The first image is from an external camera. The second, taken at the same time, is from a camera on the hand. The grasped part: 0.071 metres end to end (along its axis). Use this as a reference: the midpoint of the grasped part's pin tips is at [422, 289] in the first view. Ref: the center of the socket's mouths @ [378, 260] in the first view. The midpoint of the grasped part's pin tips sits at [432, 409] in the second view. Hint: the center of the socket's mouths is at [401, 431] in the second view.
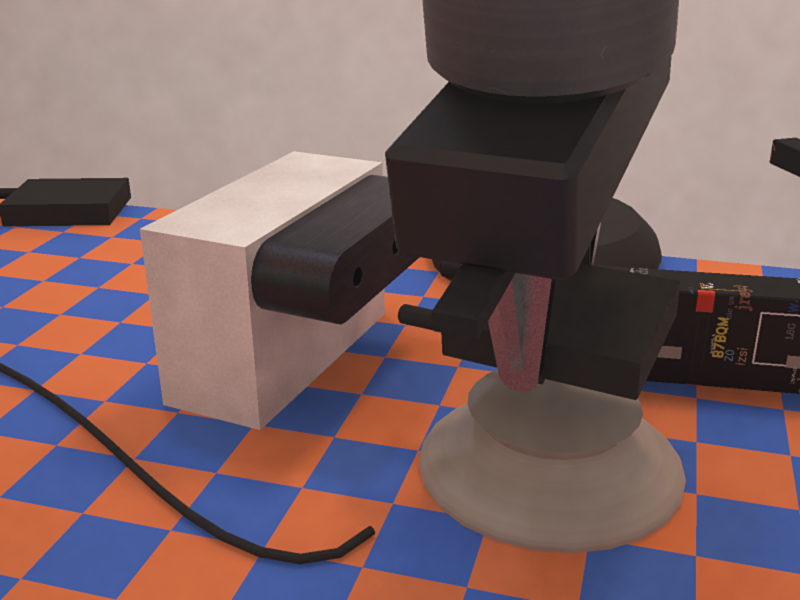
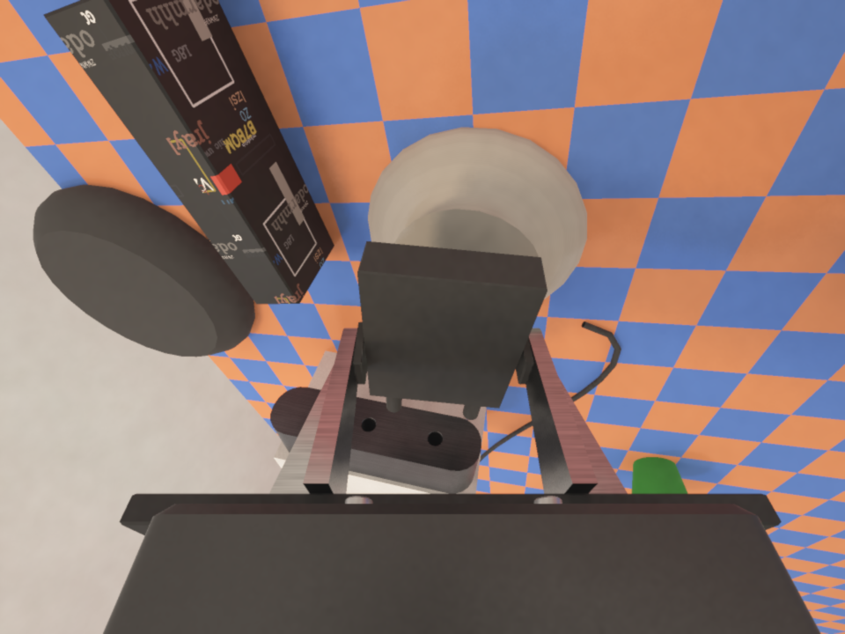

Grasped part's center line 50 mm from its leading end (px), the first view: [585, 322]
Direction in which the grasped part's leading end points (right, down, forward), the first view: [-0.89, -0.19, 0.42]
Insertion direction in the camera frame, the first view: [-0.91, -0.17, 0.38]
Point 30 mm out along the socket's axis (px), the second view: [398, 393]
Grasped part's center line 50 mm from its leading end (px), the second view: [444, 321]
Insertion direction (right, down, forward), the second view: [0.00, 0.67, 0.74]
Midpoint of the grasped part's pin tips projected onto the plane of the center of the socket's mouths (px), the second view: [431, 434]
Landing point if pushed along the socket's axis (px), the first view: [360, 278]
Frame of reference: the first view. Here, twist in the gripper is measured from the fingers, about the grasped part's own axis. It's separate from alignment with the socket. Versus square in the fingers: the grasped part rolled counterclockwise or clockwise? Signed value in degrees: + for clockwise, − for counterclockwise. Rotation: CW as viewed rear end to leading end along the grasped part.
+5
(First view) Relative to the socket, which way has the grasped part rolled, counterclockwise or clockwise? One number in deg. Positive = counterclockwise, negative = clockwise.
+8
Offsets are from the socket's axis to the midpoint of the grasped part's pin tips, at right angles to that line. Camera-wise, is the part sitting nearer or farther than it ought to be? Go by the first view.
nearer
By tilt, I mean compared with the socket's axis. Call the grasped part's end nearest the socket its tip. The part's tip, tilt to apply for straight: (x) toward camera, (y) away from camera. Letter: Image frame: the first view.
x
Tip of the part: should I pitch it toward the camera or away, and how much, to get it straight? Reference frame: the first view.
Toward, 3°
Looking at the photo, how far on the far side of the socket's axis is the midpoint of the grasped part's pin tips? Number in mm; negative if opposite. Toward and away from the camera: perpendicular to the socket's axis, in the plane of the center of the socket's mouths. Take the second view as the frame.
-1.8
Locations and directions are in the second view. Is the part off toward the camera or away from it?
toward
